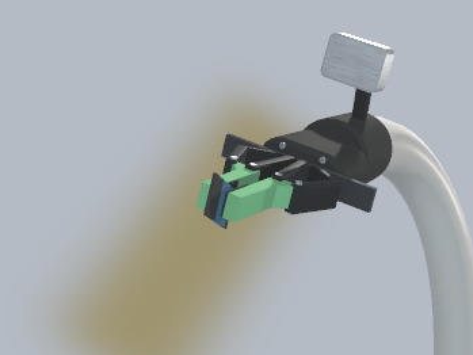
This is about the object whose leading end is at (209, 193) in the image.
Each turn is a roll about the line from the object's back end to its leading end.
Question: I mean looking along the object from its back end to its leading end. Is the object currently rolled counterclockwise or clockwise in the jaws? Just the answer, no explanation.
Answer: Clockwise

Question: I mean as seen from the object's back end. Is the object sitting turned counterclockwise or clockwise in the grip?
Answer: Clockwise

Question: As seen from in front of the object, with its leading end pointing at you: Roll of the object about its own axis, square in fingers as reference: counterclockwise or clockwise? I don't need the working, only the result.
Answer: Counterclockwise

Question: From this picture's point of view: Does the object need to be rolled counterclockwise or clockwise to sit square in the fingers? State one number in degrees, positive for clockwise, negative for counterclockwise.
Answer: 16
